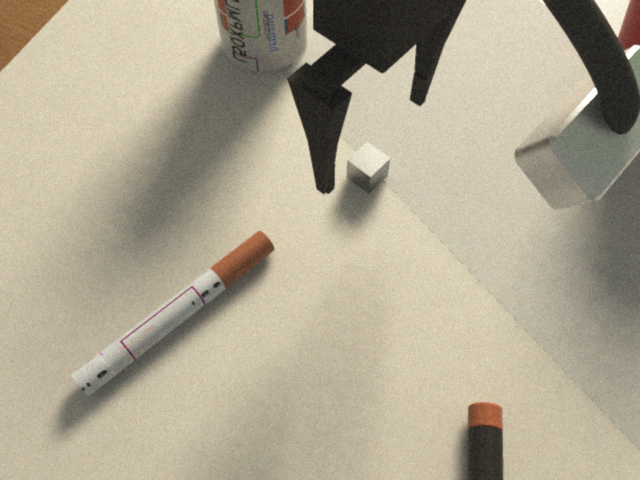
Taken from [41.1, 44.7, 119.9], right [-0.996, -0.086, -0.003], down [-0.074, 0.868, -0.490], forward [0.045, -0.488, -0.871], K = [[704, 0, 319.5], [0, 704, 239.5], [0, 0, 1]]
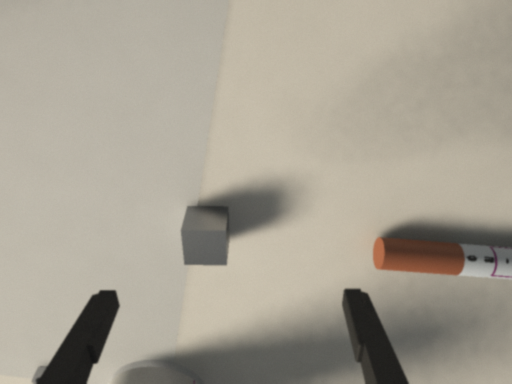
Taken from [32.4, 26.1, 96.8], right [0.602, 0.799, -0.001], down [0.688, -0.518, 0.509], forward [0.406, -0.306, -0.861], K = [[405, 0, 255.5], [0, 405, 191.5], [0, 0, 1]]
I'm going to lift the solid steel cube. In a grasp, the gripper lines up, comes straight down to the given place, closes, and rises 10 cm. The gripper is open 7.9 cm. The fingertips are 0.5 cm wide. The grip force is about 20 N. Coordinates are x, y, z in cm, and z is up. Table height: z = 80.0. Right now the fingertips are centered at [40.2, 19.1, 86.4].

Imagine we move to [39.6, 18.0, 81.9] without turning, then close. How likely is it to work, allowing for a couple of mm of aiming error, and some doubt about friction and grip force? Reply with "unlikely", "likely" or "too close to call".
too close to call

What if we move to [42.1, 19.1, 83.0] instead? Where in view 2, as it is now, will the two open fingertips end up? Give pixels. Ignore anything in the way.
[172, 267] and [351, 266]

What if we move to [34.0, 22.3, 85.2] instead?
[48, 95] and [319, 93]
